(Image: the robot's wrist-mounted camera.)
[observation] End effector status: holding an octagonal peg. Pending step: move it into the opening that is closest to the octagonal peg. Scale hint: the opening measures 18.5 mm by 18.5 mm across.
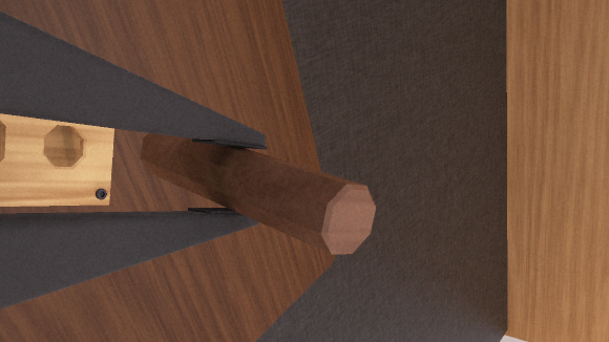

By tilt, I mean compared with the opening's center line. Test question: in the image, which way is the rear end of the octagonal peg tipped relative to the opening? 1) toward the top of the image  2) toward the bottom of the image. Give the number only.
2
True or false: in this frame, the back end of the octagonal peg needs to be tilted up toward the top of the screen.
True
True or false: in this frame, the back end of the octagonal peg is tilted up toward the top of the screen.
False
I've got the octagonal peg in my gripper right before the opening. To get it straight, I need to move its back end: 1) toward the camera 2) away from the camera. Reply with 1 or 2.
2
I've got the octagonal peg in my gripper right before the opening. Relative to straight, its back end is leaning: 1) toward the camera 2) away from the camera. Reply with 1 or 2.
1
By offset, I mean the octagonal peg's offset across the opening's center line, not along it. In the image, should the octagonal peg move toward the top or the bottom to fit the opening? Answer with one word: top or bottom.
bottom
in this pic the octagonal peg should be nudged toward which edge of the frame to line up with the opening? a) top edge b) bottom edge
b
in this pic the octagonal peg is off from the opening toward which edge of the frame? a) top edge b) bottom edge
a
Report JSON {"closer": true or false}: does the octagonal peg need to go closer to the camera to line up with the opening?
{"closer": false}
